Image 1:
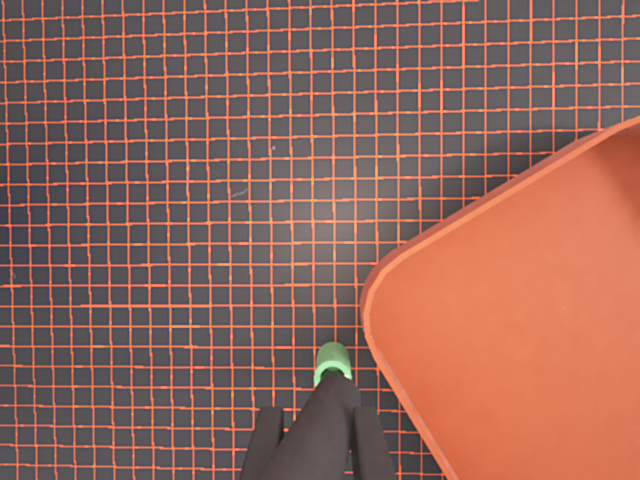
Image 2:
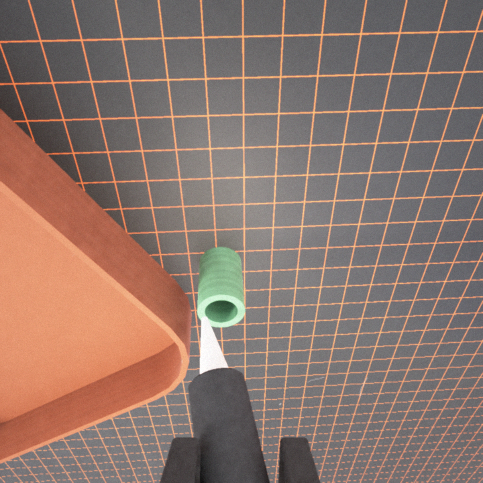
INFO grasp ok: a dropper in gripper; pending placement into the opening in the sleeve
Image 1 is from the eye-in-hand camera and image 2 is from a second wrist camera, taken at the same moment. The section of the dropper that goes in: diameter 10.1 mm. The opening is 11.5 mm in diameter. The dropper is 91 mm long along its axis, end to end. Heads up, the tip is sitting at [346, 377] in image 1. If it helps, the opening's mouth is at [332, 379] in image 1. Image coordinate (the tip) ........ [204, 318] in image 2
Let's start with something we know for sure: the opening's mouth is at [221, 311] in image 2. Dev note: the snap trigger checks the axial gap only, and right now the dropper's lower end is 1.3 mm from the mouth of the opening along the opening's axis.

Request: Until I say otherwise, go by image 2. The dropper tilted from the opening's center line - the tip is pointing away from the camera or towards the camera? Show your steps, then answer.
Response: If it were straight, the dropper would be seen about 49° from end-on
It's seen about 55° from end-on
Its back end leans 55 - 49 = 6° away from the camera, so its tip points towards the camera
So: towards

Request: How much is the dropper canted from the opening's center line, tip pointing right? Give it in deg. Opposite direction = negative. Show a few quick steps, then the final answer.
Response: Tip at [204, 318]
30 mm back along its center line: [219, 401]
If it were straight, that would be at [202, 398]
The difference has a component of 17.1 px right
At about 3.45 px/mm, that's 17.1 / 3.45 = 5.0 mm
Its back end leans asin(5.0 / 30) = 10° that way, so its tip points left
So: -10

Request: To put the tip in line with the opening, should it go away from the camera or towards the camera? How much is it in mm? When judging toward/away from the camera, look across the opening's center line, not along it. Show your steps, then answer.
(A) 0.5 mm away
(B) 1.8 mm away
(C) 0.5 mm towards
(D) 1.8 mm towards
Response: Image 2: tip at [204, 318], opening at [221, 311]
Image 1: tip at [346, 377], opening at [332, 379]
Let g be the gap along the axis, d the offset away from image 2's camera, and s the offset to the right in image 2
s ≈ -5.8 mm
In image 2 it looks 2.1 mm out along the axis: 0.74 g + 0.67 d + 0.02 s = 2.1
In image 1 it looks -1.0 mm out along the axis: 0.4 g - 0.92 d - 0.02 s = -1.0
Solving: g = 1.4 mm, d = 1.8 mm
So: D
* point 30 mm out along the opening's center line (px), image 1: [331, 415]
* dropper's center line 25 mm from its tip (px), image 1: [337, 398]
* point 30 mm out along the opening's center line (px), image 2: [222, 390]
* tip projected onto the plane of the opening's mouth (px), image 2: [204, 315]
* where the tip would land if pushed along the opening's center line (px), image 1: [346, 376]
